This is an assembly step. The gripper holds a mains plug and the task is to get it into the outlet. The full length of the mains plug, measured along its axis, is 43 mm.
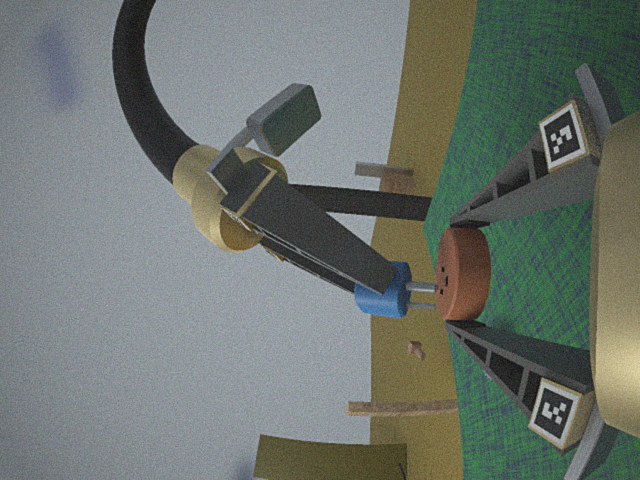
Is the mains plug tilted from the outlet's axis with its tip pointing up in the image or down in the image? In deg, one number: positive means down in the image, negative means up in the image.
2.1
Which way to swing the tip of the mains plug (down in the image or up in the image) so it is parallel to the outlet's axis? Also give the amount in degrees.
2.1° up
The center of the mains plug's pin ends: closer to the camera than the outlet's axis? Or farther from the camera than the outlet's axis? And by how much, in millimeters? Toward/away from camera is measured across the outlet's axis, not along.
Hard to tell from this view: somewhere between 12.0 mm closer and 1.0 mm closer. A closer look or another angle would help.
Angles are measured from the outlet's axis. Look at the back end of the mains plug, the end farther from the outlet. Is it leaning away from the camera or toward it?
Away
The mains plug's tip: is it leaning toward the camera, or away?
toward
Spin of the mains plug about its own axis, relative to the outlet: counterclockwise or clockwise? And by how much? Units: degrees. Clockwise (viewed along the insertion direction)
27.2° counterclockwise
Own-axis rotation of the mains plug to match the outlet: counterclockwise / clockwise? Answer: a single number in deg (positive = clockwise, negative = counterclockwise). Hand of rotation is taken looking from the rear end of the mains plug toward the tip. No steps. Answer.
27.2
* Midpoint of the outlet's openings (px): (444, 280)
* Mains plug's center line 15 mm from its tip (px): (410, 290)
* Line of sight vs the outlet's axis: 76.7°
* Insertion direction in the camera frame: [0.97, 0.04, -0.23]
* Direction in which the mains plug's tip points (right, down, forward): [0.86, 0.03, -0.50]
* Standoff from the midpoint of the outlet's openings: 4.8 mm
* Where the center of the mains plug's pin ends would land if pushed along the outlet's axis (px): (444, 293)
